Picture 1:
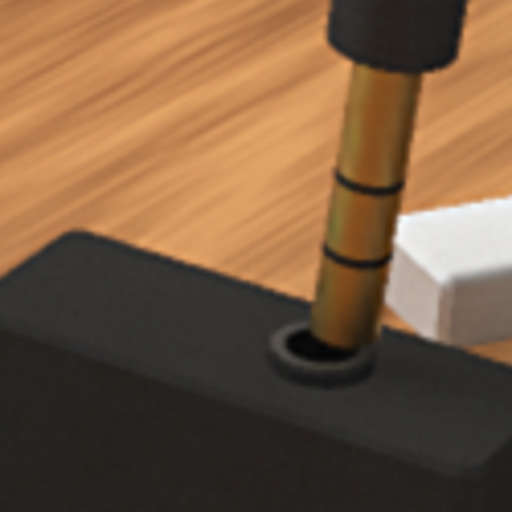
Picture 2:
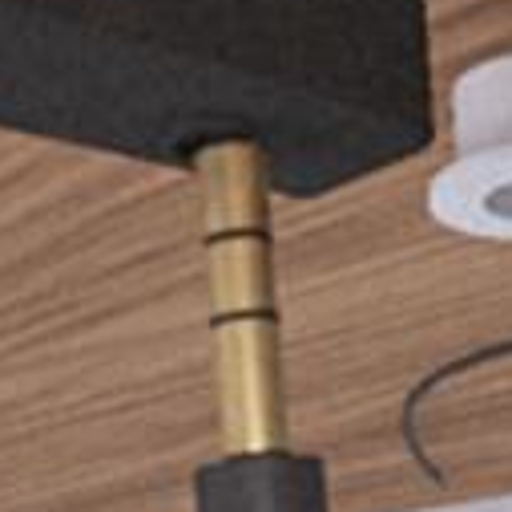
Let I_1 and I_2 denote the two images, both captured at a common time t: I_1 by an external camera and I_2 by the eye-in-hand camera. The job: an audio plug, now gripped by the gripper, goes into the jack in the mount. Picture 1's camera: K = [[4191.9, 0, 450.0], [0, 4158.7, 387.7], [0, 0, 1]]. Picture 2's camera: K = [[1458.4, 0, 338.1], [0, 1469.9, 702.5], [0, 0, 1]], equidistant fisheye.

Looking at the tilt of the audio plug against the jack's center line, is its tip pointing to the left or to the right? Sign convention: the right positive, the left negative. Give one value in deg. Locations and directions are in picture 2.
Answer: -3

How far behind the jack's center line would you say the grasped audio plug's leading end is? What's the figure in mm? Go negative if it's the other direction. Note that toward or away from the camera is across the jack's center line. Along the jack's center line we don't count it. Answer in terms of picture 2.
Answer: -0.8
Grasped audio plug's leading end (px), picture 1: [342, 338]
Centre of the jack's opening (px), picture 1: [322, 345]
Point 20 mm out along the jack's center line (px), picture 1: [339, 147]
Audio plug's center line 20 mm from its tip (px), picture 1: [375, 144]
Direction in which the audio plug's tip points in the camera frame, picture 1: [-0.16, 0.85, 0.51]
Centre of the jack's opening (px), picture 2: [207, 147]
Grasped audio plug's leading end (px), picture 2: [229, 146]
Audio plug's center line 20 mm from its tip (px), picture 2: [248, 355]
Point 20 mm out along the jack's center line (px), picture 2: [212, 354]
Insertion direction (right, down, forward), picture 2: [-0.04, -1.00, 0.02]
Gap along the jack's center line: 0.3 mm
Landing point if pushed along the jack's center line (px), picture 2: [229, 143]
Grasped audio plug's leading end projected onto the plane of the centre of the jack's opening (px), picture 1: [342, 341]
